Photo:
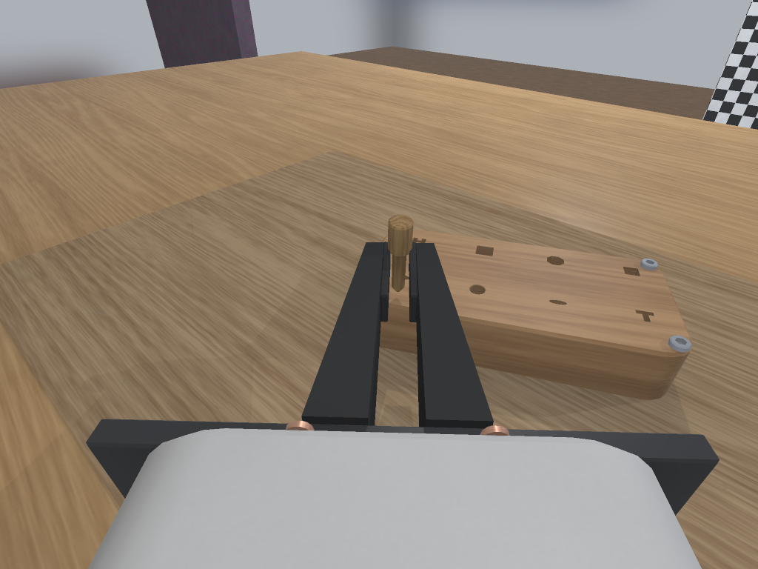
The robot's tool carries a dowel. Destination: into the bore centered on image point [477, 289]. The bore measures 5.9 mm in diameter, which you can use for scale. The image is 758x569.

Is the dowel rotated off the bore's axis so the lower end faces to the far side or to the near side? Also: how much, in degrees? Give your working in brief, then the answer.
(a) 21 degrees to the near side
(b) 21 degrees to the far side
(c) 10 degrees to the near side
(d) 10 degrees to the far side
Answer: Lower end at [397, 290]
30 mm back along its center line: [400, 227]
If it were straight, that would be at [398, 218]
The difference has a component of 7.6 px to the near side
At about 1.47 px/mm, that's 7.6 / 1.47 = 5.2 mm
Its back end leans asin(5.2 / 30) = 10° that way, so its lower end points to the far side
=> d
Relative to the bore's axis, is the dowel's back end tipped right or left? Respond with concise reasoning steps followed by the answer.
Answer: Lower end at [397, 290]
30 mm back along its center line: [400, 227]
If it were straight, that would be at [398, 218]
The difference has a component of 3.7 px right
At about 3.05 px/mm, that's 3.7 / 3.05 = 1.2 mm
Its back end leans asin(1.2 / 30) = 2° that way, so its lower end points left
=> Right
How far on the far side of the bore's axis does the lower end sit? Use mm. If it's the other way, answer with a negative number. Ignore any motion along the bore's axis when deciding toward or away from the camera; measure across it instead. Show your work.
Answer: Lower end at [397, 290], bore at [477, 289]
Gap along the axis ≈ 2.3 mm
Pushed straight in, it lands at [397, 295]
Its miss has a component of 13.1 px to the near side
Scale that way ≈ 1.58 px/mm
Offset = 13.1 / 1.58 = 8.3 mm
=> -8.3
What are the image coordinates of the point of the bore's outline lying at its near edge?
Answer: [477, 293]
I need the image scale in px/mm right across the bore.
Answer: 2.7
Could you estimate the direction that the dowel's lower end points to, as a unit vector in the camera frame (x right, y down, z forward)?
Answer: [-0.01, 0.69, 0.72]
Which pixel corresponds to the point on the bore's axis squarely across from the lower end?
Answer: [478, 284]
